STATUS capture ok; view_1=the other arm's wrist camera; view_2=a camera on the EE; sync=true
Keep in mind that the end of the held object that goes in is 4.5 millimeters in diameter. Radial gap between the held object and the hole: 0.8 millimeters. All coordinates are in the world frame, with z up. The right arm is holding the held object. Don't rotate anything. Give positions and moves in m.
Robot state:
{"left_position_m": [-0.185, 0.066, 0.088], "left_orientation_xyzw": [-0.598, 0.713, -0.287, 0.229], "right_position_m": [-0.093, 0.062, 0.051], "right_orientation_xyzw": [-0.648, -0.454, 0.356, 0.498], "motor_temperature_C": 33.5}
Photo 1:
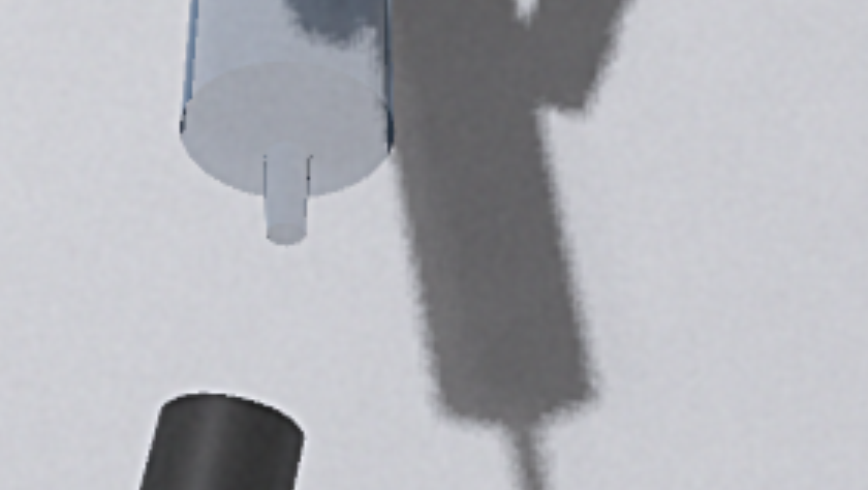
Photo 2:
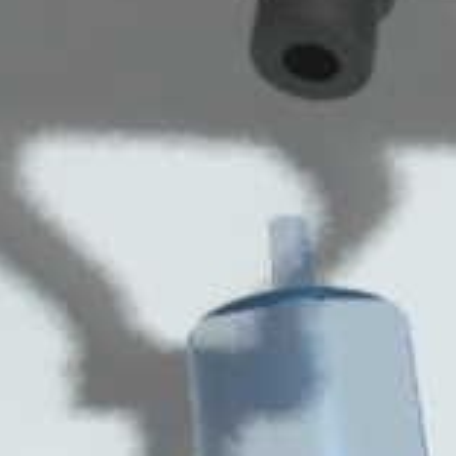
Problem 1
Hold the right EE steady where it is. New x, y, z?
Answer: [-0.093, 0.062, 0.051]
